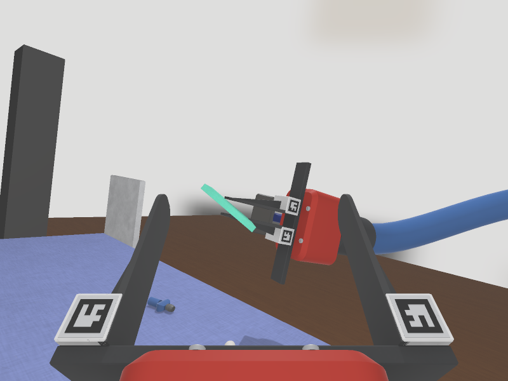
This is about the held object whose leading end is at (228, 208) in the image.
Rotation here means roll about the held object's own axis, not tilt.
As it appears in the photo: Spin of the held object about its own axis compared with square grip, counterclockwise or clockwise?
clockwise
